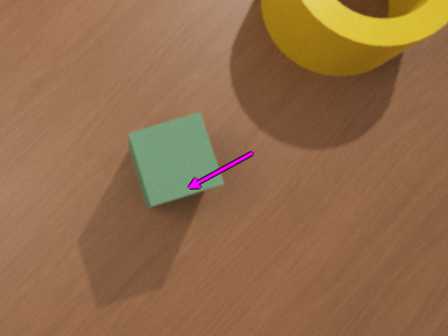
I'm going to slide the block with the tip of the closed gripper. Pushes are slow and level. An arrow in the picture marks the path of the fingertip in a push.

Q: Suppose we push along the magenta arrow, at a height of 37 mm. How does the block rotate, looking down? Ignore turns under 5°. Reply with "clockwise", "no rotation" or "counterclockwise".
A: clockwise
